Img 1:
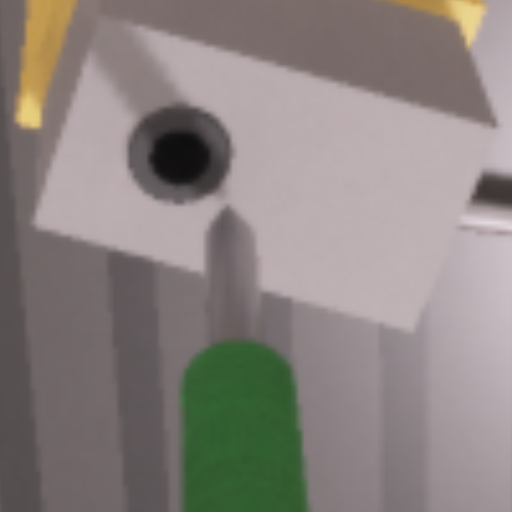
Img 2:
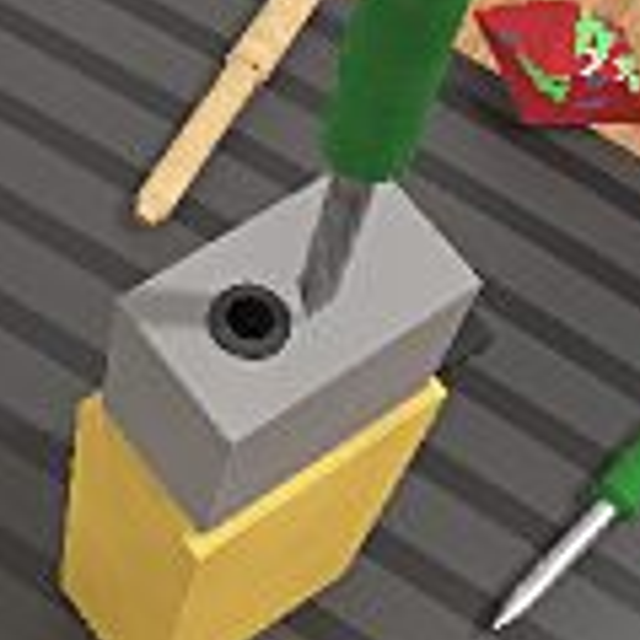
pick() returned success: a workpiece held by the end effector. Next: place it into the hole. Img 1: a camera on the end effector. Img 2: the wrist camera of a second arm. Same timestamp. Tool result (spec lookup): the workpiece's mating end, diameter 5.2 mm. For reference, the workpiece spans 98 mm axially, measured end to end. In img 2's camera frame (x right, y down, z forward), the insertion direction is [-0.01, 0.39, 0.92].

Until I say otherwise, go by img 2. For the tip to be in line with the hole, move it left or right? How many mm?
left, 6.8 mm
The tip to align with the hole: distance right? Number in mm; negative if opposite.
-6.8
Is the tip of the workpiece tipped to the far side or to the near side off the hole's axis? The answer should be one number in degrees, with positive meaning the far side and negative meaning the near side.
1
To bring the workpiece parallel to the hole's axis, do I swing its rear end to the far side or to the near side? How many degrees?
far side, 1 degree
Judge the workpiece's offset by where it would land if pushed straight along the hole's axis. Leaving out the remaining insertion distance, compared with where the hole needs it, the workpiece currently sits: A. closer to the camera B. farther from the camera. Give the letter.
B
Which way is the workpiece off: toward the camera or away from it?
Away from the camera, 3.0 mm.
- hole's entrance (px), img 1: (179, 157)
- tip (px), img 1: (227, 207)
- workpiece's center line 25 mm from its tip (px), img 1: (234, 320)
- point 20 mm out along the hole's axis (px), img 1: (184, 242)
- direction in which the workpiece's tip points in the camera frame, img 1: [0.08, -0.47, 0.88]
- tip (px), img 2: (308, 315)
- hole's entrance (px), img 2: (250, 318)
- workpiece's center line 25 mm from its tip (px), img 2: (343, 210)
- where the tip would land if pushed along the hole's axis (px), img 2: (308, 315)
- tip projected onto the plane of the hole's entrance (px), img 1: (227, 207)
